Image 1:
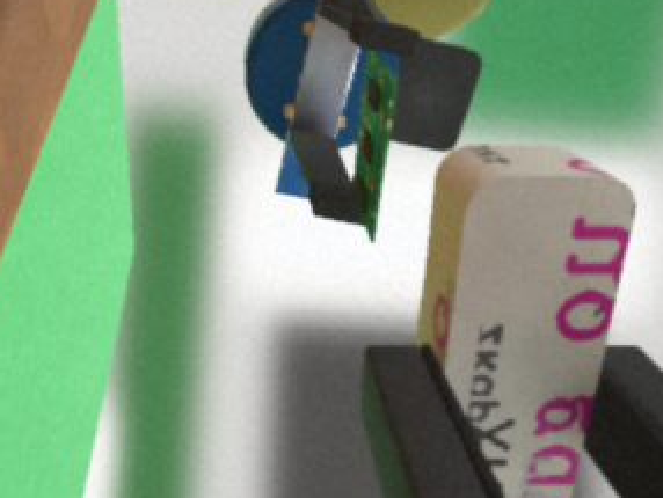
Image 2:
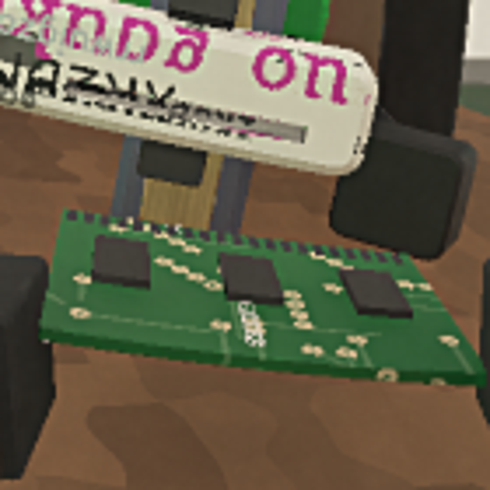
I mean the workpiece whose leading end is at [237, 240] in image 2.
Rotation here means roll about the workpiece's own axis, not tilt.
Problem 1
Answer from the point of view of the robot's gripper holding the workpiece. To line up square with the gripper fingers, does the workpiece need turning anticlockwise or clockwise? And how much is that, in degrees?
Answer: 10.3° anticlockwise
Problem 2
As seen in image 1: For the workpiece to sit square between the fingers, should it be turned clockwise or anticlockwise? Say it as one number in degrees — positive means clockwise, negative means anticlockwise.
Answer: 10.3
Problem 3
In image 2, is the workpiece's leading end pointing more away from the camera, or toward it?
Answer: Away
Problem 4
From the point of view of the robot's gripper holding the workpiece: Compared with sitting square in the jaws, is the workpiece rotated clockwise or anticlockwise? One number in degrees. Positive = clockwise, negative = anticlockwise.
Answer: 10.3
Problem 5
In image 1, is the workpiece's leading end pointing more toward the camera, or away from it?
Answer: Toward
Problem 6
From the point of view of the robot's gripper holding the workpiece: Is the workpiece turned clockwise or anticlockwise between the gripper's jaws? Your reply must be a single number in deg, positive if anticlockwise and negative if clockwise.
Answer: -10.3
